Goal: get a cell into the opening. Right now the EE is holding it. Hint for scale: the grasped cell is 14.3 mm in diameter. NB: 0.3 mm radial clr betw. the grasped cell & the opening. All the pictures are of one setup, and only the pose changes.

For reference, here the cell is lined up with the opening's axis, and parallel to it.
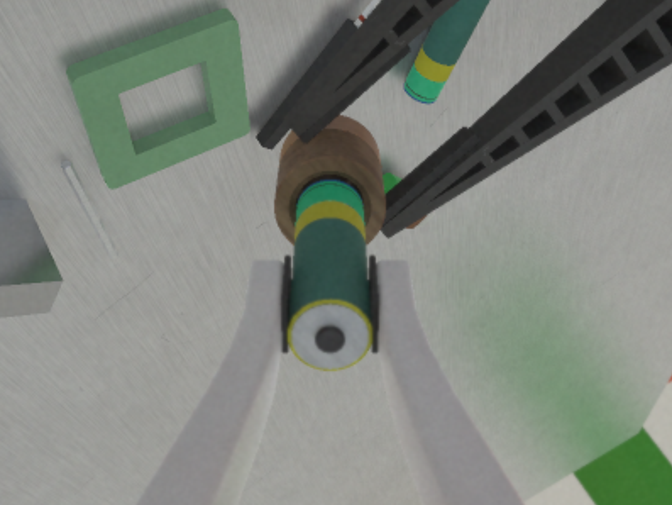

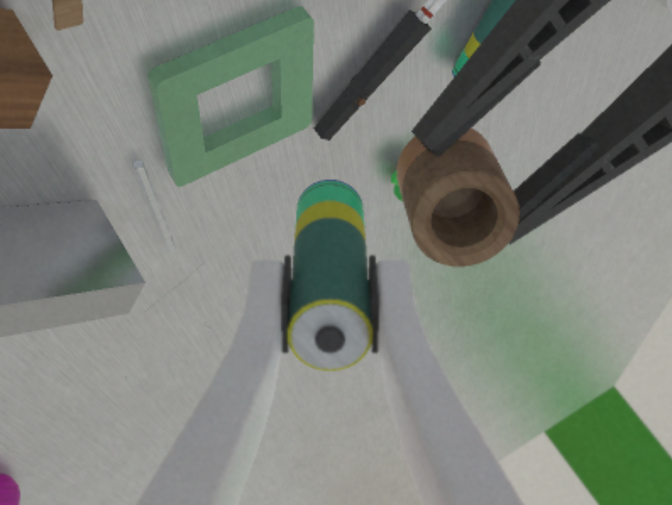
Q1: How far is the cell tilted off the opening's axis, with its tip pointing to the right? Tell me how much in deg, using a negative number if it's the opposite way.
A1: 2.7
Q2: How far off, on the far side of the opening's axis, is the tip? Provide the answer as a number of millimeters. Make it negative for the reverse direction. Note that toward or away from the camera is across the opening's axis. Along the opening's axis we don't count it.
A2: -13
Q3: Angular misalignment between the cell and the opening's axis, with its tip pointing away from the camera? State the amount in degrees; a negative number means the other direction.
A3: 3.6
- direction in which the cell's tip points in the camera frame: [0.00, -0.50, 0.87]

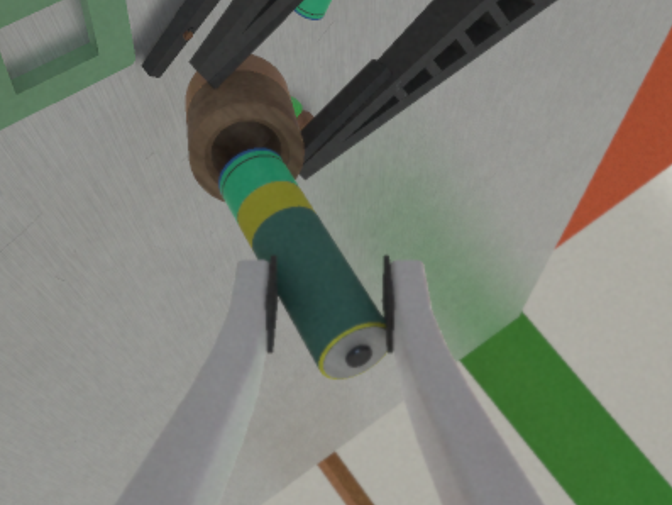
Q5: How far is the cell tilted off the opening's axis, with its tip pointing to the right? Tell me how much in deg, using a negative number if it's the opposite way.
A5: -15.0
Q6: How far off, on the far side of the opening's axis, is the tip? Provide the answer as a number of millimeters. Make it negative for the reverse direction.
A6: 2
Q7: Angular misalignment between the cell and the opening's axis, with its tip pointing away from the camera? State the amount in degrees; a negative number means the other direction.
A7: -13.7
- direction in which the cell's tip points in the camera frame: [-0.42, -0.69, 0.59]

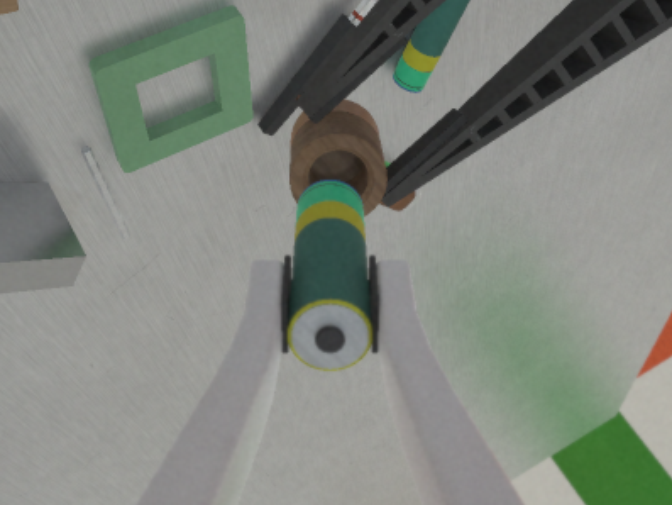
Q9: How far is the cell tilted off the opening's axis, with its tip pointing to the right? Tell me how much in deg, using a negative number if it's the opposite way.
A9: 1.4
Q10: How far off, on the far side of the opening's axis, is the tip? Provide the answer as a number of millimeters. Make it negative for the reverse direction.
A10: -6
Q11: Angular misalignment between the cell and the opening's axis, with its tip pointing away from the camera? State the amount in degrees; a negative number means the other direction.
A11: 0.3
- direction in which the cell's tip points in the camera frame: [0.00, -0.50, 0.87]

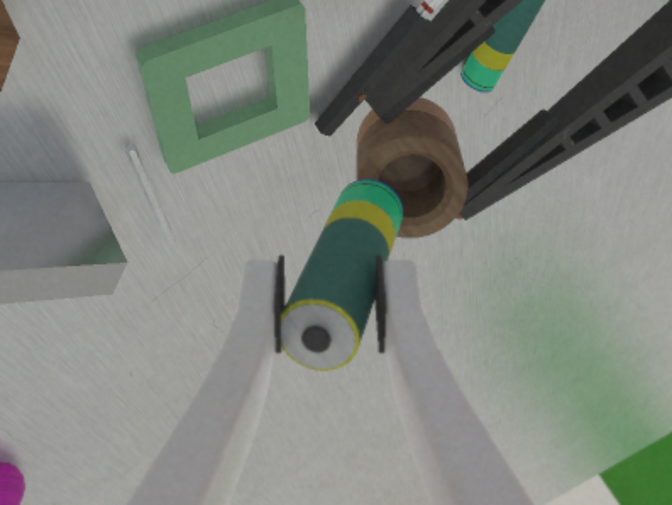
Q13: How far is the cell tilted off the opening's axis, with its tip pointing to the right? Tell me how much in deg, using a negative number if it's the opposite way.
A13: 10.8
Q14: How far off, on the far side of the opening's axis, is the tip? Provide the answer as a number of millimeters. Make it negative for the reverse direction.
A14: 2
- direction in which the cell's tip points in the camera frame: [0.21, -0.50, 0.84]

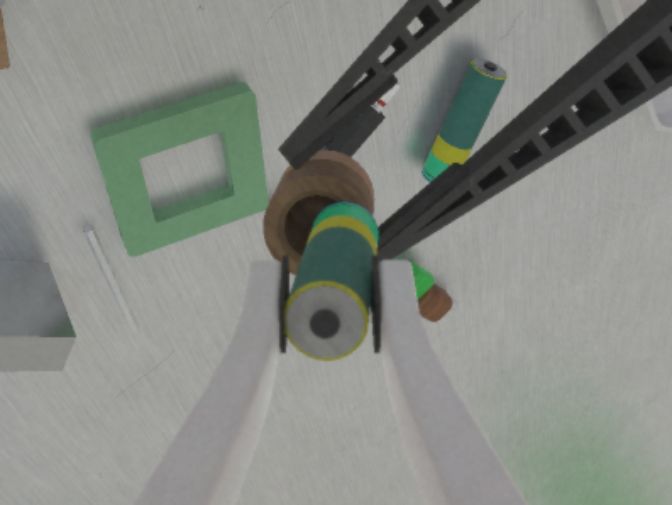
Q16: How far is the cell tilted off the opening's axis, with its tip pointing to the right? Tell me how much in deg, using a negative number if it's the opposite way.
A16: 1.0
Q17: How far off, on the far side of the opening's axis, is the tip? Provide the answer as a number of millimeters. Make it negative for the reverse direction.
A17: -1
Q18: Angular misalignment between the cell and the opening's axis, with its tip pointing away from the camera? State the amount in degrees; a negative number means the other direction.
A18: -0.3
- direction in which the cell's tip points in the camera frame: [0.08, -0.35, 0.93]

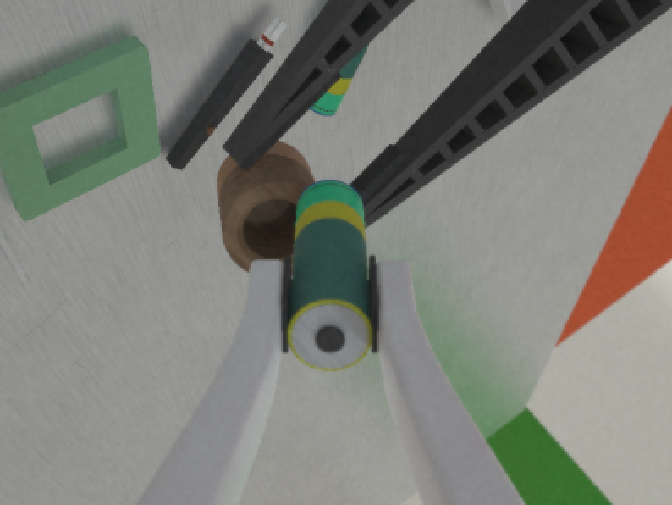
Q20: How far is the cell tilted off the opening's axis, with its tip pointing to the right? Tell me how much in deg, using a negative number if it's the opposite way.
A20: 8.8
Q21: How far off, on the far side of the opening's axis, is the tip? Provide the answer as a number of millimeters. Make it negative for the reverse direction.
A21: -5
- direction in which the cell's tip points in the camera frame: [0.00, -0.50, 0.87]

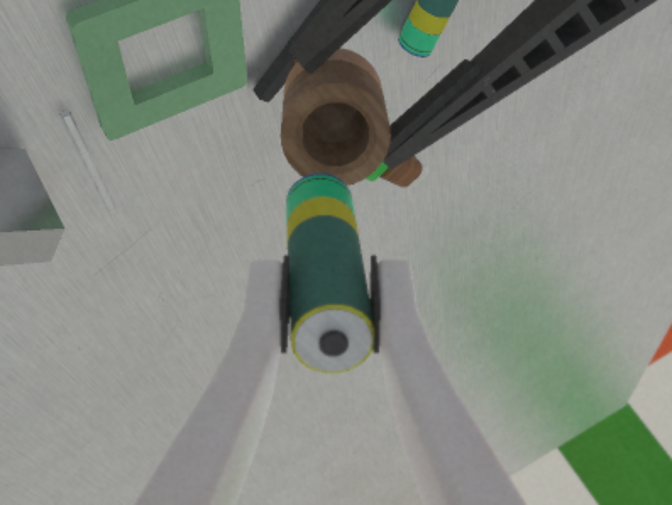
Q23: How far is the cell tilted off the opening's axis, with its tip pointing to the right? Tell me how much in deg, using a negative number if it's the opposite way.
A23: -2.2
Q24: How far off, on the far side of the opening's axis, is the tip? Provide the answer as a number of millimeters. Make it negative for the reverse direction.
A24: 10
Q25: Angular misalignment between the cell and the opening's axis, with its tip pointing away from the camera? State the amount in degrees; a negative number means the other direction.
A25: -2.0
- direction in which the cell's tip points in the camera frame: [-0.06, -0.54, 0.84]
